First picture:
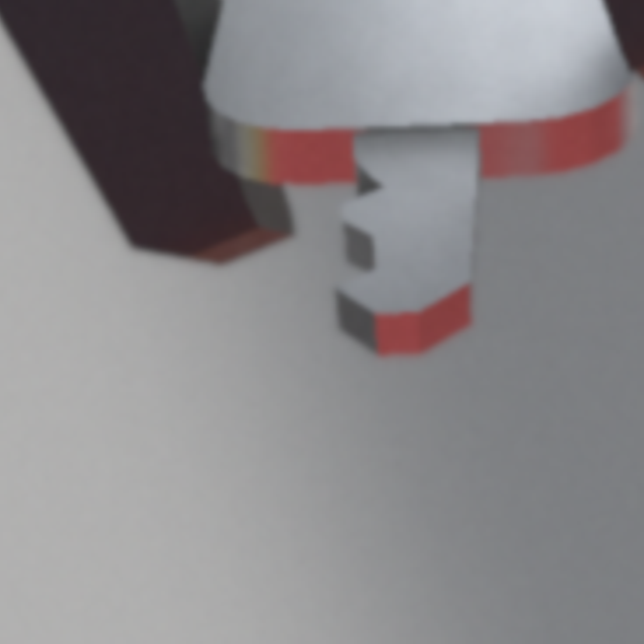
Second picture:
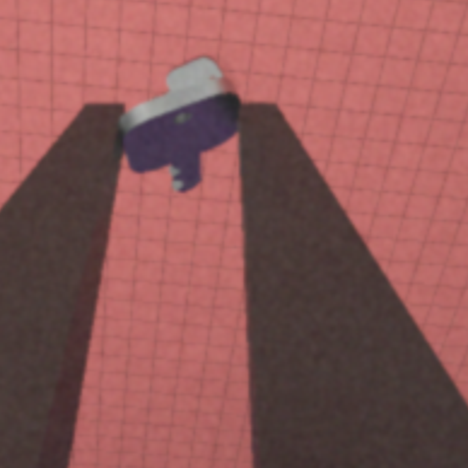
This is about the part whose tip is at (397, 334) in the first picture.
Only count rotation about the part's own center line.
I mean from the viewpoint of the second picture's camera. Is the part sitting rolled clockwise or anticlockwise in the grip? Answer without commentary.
anticlockwise
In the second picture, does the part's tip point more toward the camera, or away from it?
away
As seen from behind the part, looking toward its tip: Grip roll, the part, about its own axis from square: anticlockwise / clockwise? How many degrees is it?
anticlockwise, 22°
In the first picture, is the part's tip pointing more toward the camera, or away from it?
toward
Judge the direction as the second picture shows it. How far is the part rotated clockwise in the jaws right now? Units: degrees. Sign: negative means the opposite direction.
-22
